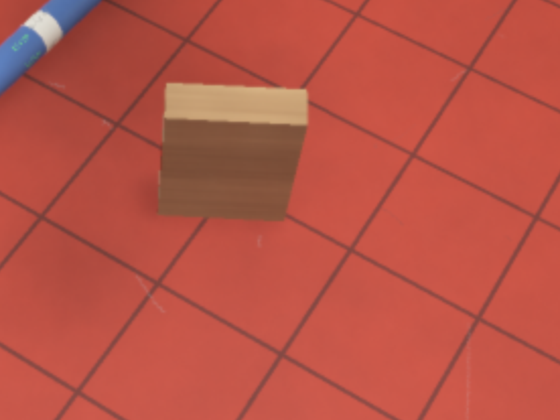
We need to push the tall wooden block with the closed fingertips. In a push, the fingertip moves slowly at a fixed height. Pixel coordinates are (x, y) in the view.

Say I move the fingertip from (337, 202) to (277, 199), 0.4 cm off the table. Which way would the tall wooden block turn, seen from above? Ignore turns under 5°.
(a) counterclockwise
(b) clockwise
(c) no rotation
c
